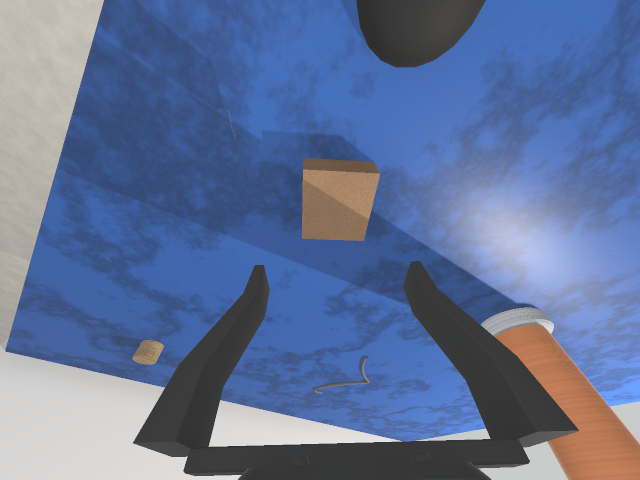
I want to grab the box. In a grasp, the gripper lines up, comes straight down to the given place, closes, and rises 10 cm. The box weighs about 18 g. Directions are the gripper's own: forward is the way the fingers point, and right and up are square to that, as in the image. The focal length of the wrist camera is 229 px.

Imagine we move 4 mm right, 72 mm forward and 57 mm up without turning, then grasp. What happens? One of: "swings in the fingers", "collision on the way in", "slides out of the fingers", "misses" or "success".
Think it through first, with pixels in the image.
Open fingertips: (275, 137) and (398, 134)
Their height above the table: 14 mm
Way in: clear.
Between the pads: nothing. They close 8 mm to the side of it.
Answer: misses

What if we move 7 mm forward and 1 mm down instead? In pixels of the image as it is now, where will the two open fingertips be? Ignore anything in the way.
(269, 269) and (402, 266)
